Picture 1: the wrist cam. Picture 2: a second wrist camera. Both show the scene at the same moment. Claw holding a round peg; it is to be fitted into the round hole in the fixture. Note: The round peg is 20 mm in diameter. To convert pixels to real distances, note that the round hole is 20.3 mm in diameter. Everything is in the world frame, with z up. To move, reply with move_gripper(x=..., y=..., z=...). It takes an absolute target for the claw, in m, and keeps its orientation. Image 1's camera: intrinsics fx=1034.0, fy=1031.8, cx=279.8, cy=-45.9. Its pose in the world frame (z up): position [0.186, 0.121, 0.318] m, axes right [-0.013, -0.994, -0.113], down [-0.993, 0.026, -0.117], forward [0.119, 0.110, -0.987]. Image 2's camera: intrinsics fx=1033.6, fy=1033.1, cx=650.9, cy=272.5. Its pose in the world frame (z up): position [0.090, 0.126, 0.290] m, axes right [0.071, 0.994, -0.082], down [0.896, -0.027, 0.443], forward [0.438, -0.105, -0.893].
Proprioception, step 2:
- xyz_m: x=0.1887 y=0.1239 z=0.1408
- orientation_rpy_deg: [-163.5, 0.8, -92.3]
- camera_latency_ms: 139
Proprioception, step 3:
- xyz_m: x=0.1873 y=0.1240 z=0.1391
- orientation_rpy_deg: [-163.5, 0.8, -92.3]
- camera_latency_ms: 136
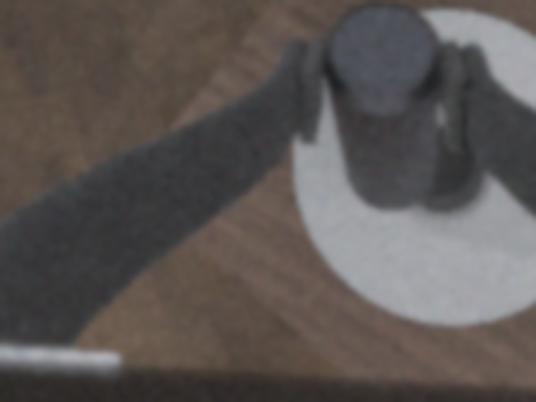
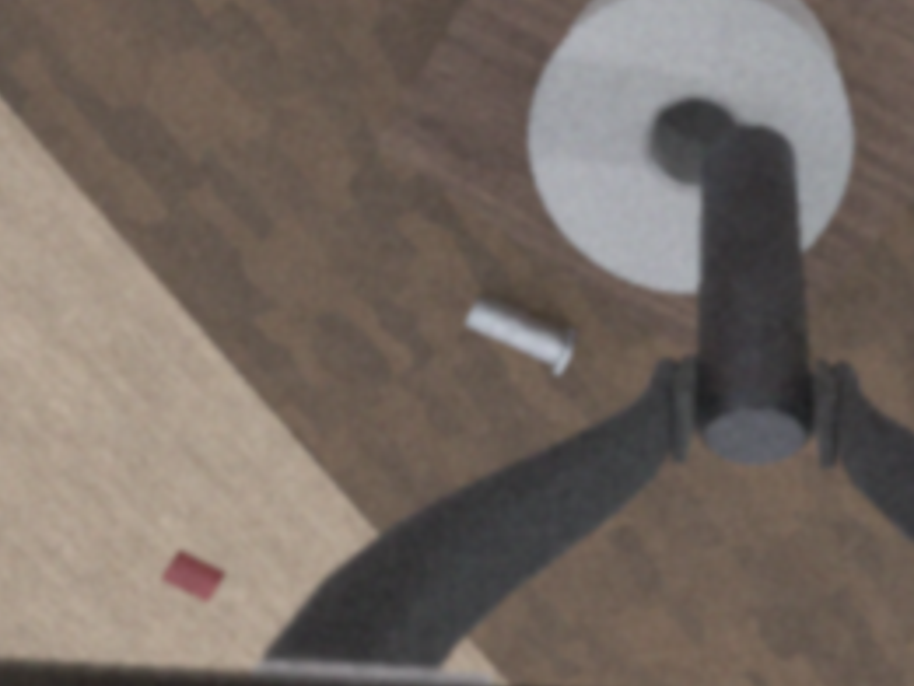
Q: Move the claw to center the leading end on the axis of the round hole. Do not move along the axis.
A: move_gripper(x=0.1868, y=0.1124, z=0.1391)

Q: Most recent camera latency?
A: 136 ms

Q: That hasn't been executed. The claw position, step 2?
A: x=0.1887 y=0.1239 z=0.1408

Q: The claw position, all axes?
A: x=0.1873 y=0.1240 z=0.1391
